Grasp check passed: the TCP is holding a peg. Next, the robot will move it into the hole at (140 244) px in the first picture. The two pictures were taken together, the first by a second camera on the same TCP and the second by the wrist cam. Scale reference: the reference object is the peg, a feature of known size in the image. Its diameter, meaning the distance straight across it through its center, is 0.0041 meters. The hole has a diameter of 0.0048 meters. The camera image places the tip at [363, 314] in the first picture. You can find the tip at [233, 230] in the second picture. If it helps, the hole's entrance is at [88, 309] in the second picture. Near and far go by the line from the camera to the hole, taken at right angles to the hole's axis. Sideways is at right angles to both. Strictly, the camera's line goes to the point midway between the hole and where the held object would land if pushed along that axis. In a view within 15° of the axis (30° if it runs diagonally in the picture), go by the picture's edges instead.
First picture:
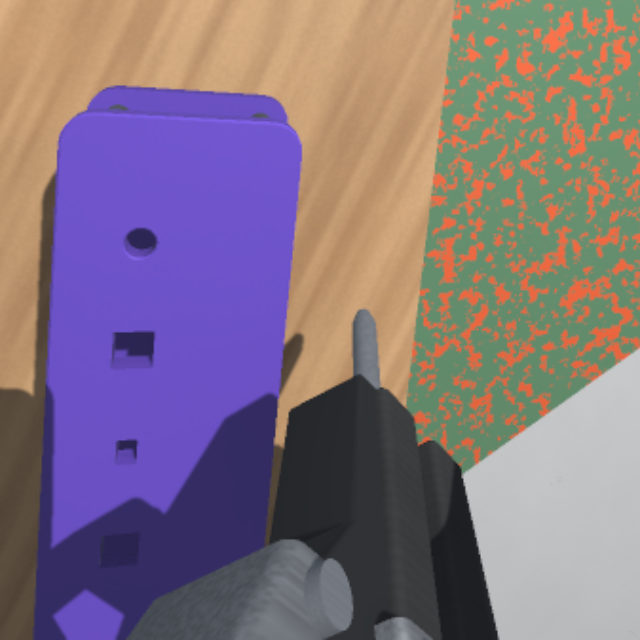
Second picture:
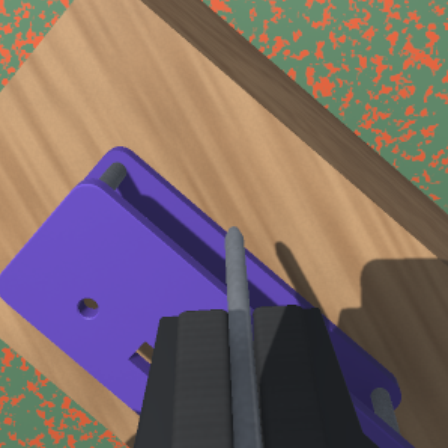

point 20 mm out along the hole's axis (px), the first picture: [121, 307]
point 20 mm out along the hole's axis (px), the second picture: [50, 377]
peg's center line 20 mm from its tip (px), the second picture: [239, 313]
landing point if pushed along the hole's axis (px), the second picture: [233, 229]
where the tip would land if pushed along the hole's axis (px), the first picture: [362, 312]
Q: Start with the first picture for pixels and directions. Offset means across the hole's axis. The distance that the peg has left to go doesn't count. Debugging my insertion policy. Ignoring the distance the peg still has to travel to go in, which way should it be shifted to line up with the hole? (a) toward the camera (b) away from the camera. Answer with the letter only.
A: a
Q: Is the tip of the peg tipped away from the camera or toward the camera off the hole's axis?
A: toward
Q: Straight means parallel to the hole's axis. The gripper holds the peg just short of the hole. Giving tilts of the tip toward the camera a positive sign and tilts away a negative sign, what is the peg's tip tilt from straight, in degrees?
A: +14.6°
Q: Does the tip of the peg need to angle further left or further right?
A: Further left
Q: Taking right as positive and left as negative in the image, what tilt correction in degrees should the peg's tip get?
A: -11.6°
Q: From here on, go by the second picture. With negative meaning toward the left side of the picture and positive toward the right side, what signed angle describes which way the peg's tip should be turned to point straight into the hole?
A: +12.4°
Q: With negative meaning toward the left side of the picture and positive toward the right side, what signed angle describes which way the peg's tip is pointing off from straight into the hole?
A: -12.4°
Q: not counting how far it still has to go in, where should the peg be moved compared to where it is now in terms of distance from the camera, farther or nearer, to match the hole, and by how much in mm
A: farther, 31 mm
